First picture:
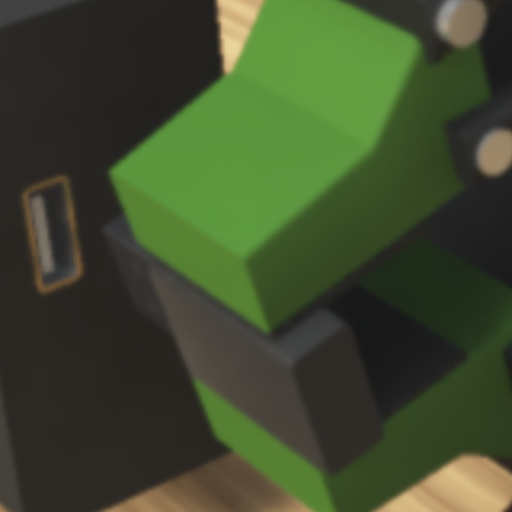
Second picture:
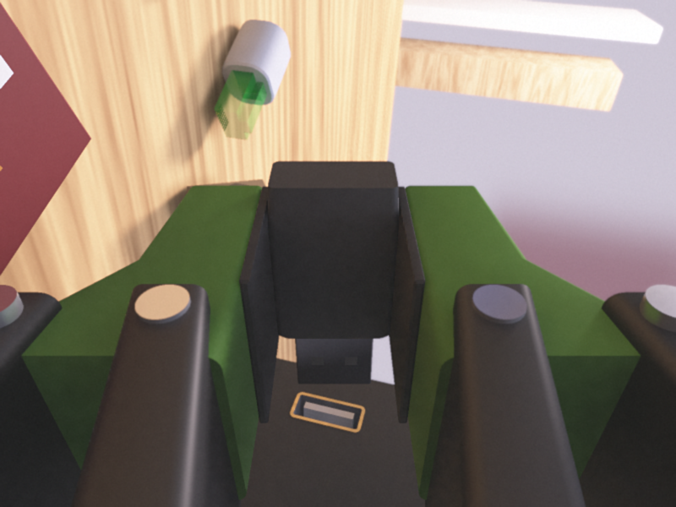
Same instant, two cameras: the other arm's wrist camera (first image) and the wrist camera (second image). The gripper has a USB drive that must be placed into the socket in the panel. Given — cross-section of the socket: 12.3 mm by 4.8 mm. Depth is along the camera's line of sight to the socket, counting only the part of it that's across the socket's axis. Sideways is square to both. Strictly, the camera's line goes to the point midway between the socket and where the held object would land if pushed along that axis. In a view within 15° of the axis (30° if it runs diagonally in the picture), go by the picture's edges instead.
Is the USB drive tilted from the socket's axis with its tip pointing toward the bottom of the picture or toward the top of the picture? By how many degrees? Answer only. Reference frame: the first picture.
1.4° up
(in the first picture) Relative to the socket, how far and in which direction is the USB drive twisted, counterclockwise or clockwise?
It's twisted 14.6° counterclockwise.
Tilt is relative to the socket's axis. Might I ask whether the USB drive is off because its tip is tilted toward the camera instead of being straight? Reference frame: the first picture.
Yes
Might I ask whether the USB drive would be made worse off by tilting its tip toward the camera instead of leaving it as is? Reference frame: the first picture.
Yes
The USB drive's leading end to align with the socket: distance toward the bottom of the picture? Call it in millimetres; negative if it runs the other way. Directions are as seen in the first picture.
2.9
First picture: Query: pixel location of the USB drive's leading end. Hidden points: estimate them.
[134, 257]
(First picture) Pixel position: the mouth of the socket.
[52, 234]
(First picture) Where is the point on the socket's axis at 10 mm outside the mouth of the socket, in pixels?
[98, 265]
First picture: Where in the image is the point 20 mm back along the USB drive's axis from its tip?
[238, 331]
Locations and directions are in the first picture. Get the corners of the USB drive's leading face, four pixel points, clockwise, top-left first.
[101, 226], [134, 204], [167, 287], [135, 309]
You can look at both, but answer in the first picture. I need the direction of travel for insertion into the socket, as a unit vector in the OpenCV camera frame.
[-0.57, -0.40, 0.72]
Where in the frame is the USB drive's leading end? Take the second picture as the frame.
[334, 374]
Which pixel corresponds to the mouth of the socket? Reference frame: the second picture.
[327, 411]
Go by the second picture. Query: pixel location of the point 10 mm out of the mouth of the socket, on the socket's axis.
[329, 376]
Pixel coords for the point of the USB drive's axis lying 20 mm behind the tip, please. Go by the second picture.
[333, 280]
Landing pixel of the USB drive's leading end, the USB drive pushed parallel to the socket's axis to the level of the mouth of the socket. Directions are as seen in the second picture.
[332, 424]
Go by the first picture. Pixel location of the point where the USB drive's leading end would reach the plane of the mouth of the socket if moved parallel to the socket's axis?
[70, 215]
